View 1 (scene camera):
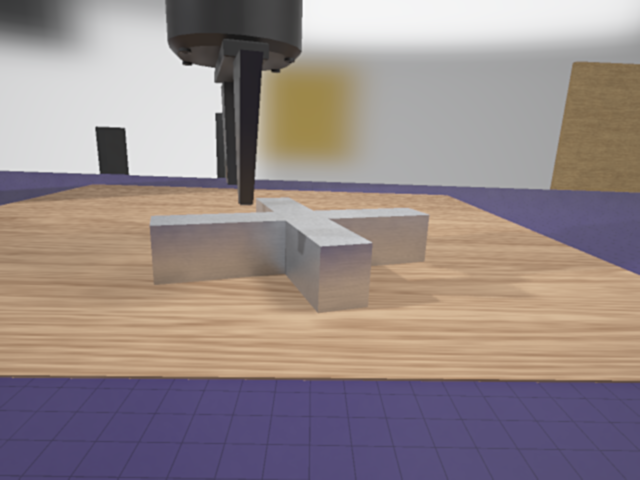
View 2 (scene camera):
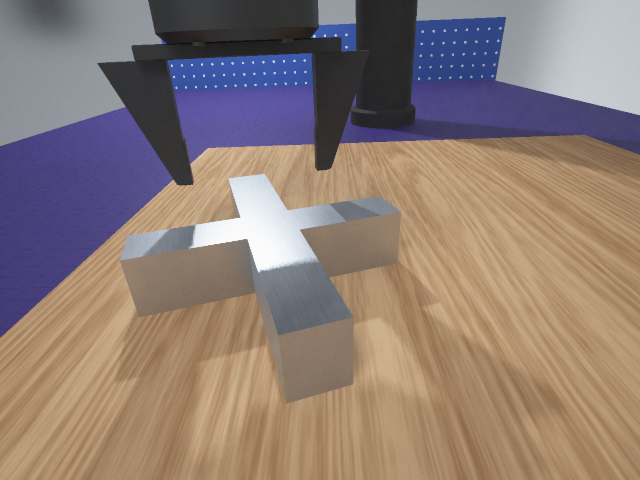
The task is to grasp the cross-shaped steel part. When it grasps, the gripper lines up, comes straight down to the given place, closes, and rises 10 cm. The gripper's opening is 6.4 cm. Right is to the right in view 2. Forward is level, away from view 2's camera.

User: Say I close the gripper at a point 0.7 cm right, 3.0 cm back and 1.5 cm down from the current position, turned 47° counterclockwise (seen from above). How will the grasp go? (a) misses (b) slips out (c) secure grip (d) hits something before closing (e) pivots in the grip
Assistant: c
